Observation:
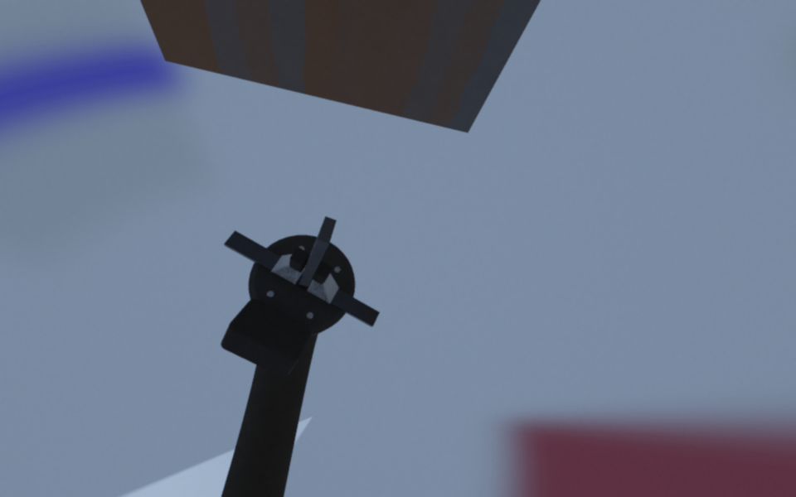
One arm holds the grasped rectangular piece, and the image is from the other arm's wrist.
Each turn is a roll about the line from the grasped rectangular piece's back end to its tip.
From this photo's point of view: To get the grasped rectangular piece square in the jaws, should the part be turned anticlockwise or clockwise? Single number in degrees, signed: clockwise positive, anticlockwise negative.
+14
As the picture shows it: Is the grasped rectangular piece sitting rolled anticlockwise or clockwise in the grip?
anticlockwise
